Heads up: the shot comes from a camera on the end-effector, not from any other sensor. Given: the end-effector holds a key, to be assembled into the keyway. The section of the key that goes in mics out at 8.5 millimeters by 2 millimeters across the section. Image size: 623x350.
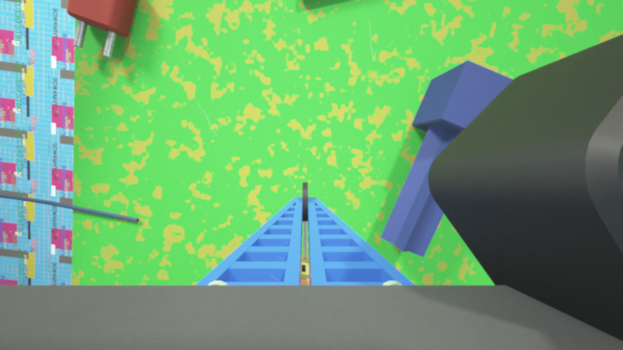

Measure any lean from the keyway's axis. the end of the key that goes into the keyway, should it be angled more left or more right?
left

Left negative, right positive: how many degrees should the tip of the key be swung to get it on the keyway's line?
-7°

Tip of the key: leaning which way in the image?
Right

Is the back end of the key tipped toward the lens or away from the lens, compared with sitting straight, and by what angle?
Toward the lens, 4°

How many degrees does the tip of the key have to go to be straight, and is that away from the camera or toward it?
4°, toward the camera
